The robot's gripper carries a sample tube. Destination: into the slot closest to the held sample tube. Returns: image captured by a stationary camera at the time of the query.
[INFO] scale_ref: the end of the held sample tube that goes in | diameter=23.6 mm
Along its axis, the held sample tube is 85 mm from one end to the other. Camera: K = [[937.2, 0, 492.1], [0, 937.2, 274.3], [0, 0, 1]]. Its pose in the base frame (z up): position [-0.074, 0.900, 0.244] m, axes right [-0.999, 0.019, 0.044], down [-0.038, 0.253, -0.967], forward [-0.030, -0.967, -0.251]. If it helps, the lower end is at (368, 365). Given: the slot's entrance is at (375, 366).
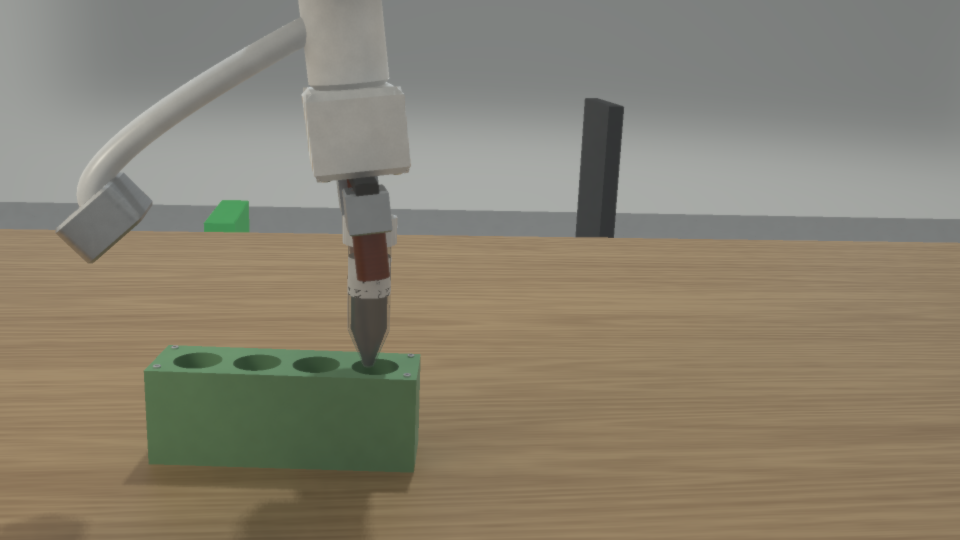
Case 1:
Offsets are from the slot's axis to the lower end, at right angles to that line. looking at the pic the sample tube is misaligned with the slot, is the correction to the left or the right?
to the right
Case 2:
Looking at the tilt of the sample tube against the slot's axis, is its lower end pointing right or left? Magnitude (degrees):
0°
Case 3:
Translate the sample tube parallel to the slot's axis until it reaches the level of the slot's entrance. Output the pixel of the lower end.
(368, 369)
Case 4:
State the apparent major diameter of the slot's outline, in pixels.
47
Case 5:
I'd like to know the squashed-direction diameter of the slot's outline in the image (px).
16
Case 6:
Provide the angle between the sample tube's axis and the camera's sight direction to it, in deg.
71
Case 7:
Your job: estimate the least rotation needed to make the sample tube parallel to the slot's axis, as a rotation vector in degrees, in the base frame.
[-1, 0, 0]
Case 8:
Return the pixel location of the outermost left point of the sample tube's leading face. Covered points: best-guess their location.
(363, 365)
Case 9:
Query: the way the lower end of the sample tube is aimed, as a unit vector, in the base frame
[0.00, 0.02, -1.00]
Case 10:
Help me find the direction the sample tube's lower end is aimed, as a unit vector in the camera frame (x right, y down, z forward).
[-0.04, 0.97, 0.23]
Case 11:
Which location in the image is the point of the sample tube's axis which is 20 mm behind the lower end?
(368, 331)
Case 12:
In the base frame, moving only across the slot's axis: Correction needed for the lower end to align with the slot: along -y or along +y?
-y
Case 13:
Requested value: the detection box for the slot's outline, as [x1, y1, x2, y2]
[351, 358, 398, 375]
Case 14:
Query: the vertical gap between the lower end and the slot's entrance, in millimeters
2.4
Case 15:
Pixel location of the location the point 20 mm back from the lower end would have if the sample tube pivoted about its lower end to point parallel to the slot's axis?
(368, 331)
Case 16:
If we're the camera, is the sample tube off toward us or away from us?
toward us
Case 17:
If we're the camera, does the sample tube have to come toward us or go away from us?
away from us
